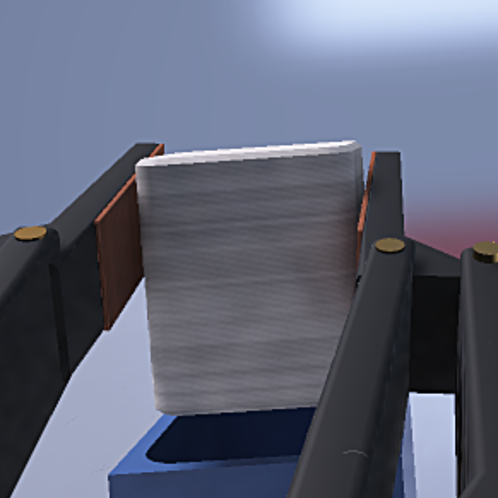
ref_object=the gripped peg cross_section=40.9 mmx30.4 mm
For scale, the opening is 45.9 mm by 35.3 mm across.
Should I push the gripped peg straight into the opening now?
Yes. It's lined up and straight, so push it straight in.

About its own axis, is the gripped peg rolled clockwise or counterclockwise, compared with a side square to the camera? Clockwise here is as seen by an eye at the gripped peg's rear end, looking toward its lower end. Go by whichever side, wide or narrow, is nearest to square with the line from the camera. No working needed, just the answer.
clockwise
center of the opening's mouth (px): x=275, y=424
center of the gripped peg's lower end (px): x=272, y=387
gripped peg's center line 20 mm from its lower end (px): x=265, y=288
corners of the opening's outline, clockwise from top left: x=186, y=404, x=392, y=390, x=383, y=449, x=133, y=466
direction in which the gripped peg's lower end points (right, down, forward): [0.07, 1.00, 0.04]

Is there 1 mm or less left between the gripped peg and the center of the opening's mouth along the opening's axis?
no
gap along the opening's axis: 0.81 cm
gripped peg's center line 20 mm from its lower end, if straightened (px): x=265, y=288
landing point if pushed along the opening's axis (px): x=275, y=426
